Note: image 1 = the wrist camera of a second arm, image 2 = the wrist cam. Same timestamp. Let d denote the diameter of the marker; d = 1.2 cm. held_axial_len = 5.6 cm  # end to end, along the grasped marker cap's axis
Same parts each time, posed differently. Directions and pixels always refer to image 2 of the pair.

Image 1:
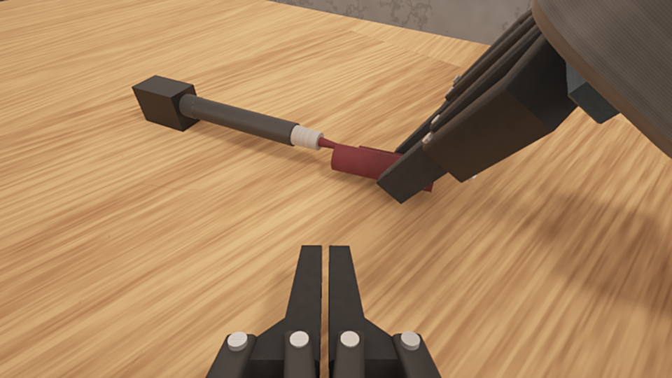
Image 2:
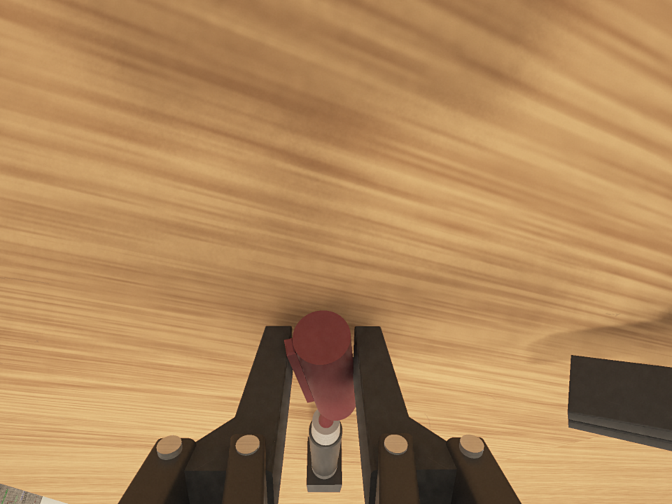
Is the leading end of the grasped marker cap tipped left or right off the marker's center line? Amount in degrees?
6° right
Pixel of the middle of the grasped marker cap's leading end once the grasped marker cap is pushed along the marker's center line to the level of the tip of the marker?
[336, 399]
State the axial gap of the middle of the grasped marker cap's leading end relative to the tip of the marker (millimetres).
1

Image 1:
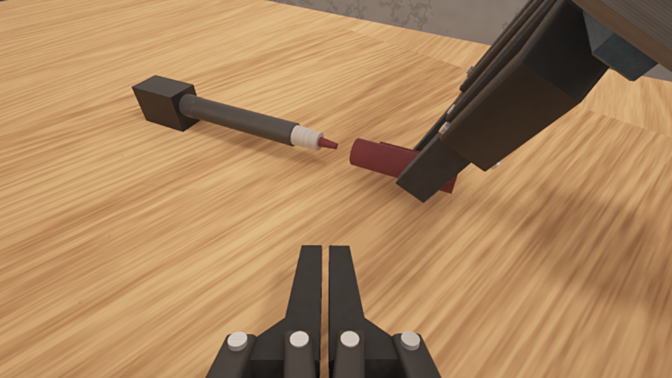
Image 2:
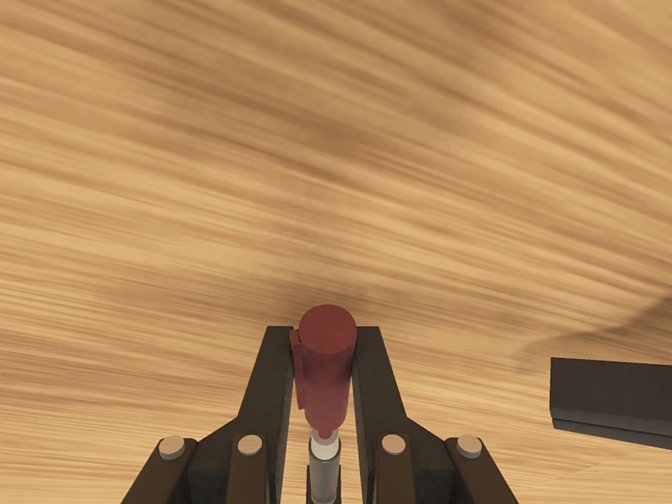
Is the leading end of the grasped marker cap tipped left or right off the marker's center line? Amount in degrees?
0°
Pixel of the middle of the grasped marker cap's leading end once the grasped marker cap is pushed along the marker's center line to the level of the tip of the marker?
[325, 421]
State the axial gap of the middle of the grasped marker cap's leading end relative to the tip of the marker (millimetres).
11

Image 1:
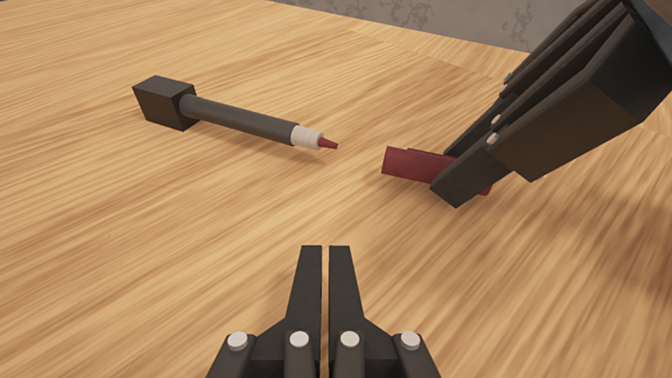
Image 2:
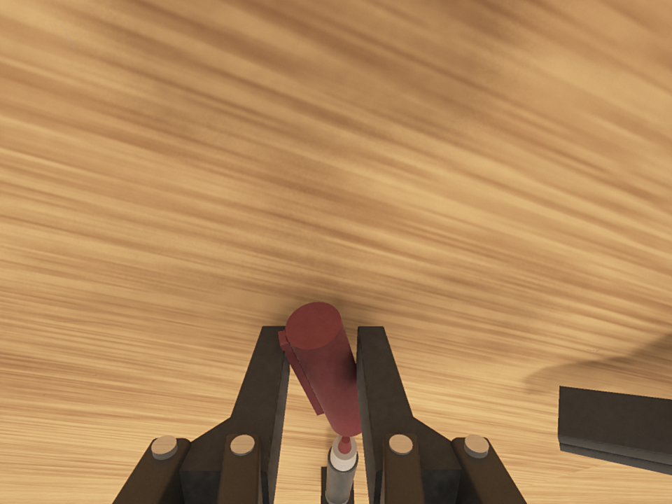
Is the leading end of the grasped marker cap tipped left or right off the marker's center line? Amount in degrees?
14° right
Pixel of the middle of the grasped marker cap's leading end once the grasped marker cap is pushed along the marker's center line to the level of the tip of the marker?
[346, 439]
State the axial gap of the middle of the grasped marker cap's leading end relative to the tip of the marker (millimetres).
29

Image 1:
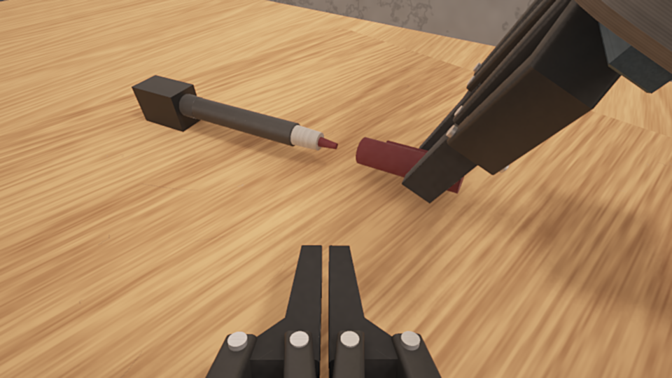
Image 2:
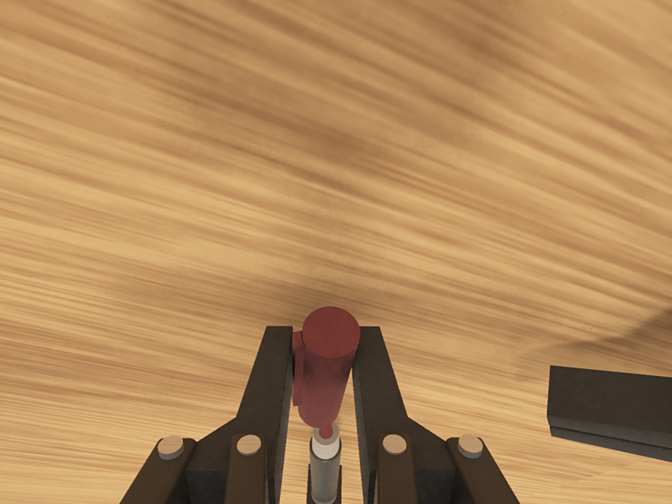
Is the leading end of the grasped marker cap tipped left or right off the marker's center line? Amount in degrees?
4° left
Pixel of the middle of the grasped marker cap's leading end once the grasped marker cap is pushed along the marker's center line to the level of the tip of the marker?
[318, 420]
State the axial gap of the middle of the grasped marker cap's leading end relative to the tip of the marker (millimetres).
14

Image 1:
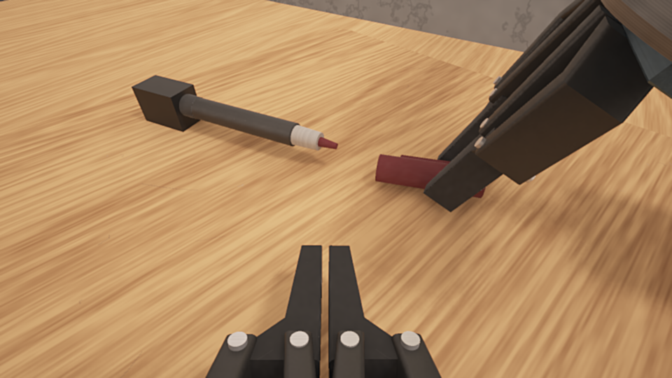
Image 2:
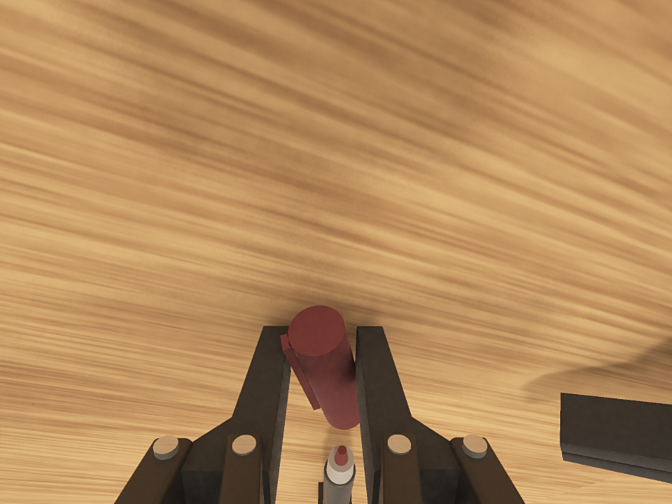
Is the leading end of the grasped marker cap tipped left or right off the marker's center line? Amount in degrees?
10° right
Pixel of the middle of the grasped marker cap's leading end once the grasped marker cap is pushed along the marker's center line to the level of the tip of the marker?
[342, 433]
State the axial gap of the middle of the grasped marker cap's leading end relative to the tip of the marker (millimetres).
26

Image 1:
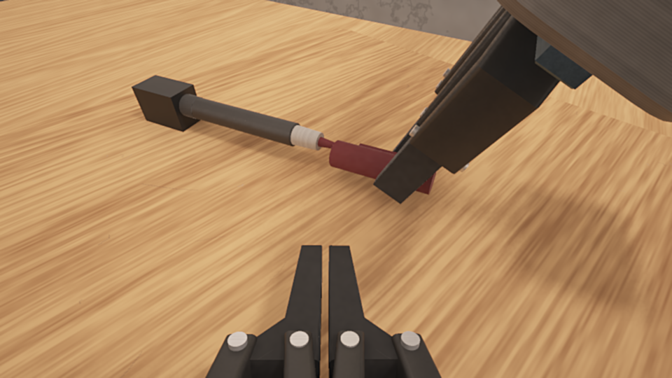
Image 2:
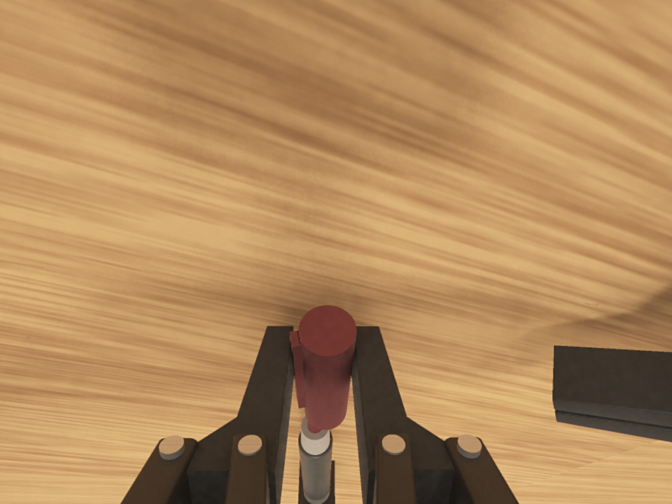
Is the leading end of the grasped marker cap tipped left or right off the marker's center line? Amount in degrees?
0°
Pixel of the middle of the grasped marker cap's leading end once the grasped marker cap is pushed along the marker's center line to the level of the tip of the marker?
[325, 409]
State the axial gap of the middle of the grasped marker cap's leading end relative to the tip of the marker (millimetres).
1
